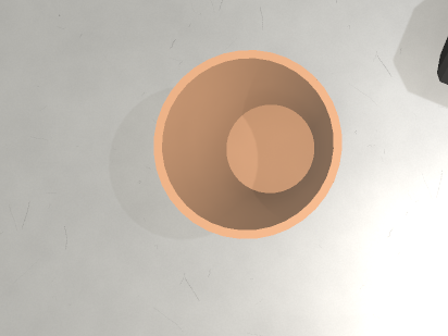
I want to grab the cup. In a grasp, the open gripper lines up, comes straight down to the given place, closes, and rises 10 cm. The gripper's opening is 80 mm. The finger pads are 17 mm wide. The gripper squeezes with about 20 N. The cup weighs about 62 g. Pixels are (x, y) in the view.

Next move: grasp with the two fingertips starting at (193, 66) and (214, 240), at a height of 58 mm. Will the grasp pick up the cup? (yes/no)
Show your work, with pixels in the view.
Way in: clear.
The fingers overlap it by 27 mm from their tips.
Width at the pads: 69 mm
Once gripped, the pads press on it about 20° from head-on.
Weight: about 62 g
Center of mass: (261, 146), 25 mm horizontally from the middle of where it's gripped
The pads can hold that.
Answer: yes
